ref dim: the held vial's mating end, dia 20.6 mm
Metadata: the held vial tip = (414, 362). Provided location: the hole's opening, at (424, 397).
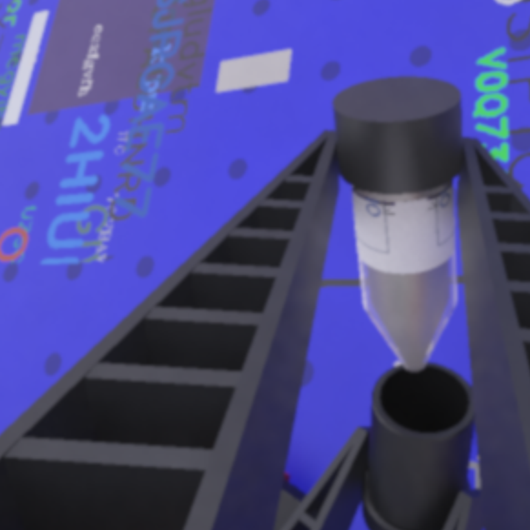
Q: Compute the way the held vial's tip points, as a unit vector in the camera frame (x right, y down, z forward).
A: [0.07, 0.91, 0.42]
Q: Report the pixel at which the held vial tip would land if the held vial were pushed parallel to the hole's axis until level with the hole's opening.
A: (411, 396)
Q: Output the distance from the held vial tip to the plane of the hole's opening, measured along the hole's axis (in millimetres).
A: 10 mm
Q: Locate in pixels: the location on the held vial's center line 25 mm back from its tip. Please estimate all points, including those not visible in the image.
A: (408, 273)
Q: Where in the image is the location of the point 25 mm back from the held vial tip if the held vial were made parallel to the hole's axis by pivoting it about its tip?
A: (421, 273)
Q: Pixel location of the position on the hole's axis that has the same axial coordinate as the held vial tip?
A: (427, 363)
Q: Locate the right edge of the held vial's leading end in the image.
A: (425, 363)
